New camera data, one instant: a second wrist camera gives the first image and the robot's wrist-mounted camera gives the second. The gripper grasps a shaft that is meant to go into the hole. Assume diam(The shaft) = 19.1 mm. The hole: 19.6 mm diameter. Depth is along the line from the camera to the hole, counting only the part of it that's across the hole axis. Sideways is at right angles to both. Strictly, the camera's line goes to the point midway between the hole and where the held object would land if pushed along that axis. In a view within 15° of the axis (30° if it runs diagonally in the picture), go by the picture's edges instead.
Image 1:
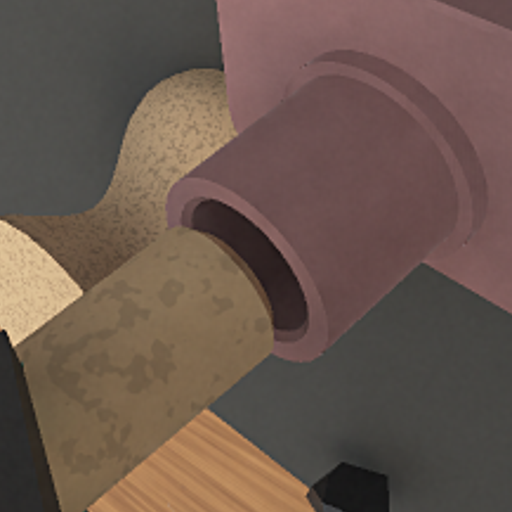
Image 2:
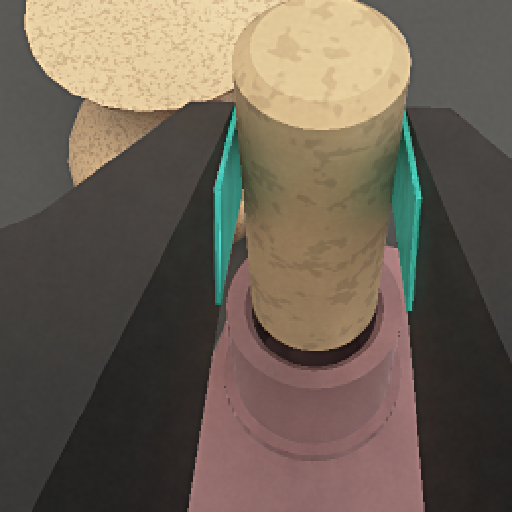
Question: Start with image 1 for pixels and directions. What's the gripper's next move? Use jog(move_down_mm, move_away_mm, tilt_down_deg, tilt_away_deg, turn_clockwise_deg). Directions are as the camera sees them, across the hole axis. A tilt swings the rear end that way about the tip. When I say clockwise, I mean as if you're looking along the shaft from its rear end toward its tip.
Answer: jog(-0.2, 0.2, 1, -2, 0)

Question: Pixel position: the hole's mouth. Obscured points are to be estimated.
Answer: [242, 269]

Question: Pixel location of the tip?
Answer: [228, 282]

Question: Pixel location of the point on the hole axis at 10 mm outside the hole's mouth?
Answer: [186, 316]

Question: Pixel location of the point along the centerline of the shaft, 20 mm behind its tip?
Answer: [109, 377]

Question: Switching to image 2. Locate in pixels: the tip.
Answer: [314, 299]

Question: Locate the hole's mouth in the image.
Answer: [314, 306]

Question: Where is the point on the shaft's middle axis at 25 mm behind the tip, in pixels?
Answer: [316, 209]

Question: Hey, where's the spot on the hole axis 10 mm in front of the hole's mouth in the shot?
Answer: [315, 276]

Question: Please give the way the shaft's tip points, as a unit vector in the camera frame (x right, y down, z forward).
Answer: [0.02, 0.53, 0.85]

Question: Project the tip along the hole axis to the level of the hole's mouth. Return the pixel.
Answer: [314, 307]

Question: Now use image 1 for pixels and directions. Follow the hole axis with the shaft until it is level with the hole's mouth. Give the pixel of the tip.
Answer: [243, 270]

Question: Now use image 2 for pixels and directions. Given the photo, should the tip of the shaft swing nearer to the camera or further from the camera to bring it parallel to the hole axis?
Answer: further

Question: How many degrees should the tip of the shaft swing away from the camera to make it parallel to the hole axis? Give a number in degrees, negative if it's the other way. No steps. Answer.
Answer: +2
